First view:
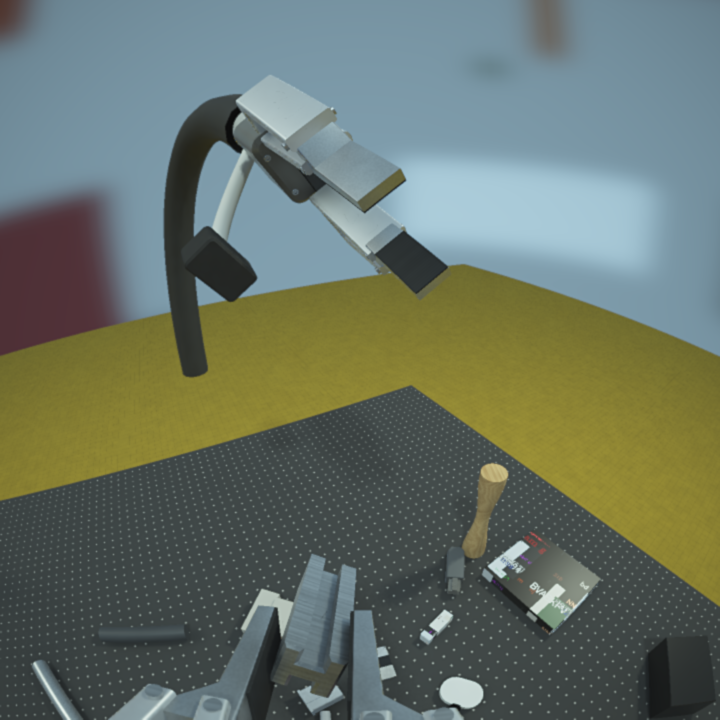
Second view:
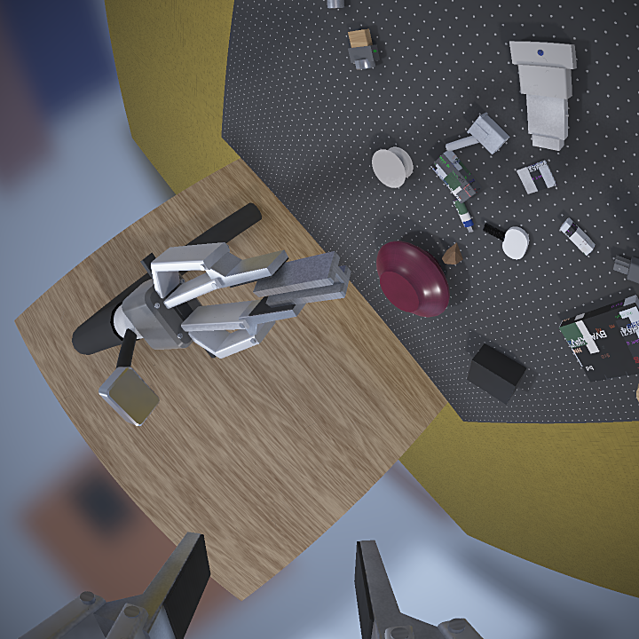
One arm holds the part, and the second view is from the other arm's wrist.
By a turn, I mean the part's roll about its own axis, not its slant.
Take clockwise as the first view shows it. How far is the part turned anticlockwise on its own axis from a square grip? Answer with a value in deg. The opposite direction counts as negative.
-20

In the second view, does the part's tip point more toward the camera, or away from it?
toward

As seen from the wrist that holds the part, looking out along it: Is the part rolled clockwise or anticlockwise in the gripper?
clockwise
